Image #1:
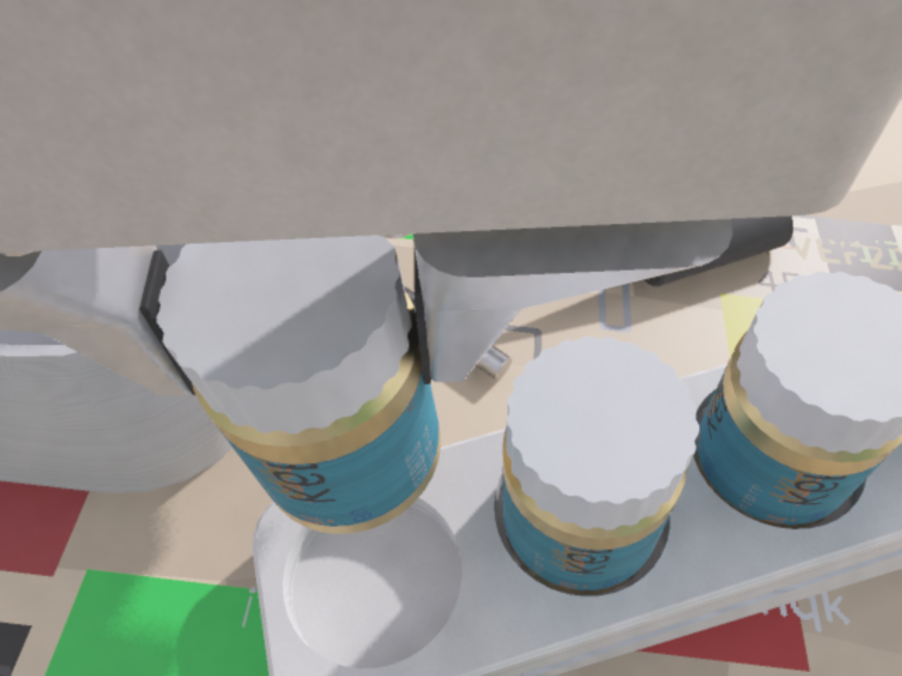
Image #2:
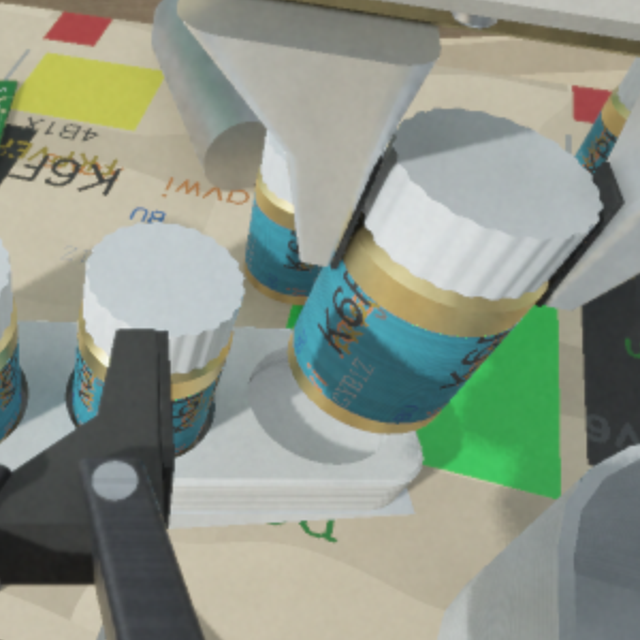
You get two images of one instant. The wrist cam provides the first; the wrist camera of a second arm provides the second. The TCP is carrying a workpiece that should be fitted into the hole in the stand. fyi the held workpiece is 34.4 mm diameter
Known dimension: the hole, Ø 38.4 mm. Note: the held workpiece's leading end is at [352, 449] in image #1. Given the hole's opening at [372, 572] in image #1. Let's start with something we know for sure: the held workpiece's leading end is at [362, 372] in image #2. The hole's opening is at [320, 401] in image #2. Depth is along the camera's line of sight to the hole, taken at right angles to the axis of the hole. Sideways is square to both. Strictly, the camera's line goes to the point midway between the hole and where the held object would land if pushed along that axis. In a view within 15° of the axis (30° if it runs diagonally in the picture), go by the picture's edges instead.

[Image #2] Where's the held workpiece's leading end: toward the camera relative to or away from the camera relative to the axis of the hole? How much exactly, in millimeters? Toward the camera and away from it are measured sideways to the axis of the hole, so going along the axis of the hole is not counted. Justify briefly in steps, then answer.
Image #2: leading end at [362, 372], hole at [320, 401]
Image #1: leading end at [352, 449], hole at [372, 572]
Let g be the gap along the axis, d the offset away from image #2's camera, and s the offset to the right in image #2
s ≈ 4.9 mm
In image #2 it looks 9.7 mm out along the axis: 0.66 g + 0.75 d - 0.02 s = 9.7
In image #1 it looks 21.7 mm out along the axis: 0.33 g - 0.62 d + 0.71 s = 21.7
Solving: g = 30.1 mm, d = -13.4 mm
Final answer: toward, 13.4 mm
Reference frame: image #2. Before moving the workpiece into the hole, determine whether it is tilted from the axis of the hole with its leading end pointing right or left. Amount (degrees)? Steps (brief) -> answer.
Leading end at [362, 372]
50 mm back along its center line: [491, 175]
If it were straight, that would be at [485, 175]
The difference has a component of 4.9 px right
At about 6.74 px/mm, that's 4.9 / 6.74 = 0.7 mm
Its tail end leans asin(0.7 / 50) = 1° that way, so its leading end points left
Final answer: left, 1°
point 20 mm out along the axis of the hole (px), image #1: [356, 540]
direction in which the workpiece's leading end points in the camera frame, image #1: [0.08, 0.55, 0.83]
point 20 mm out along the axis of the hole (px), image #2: [347, 352]
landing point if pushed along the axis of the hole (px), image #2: [316, 445]
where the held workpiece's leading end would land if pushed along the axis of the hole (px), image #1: [375, 508]
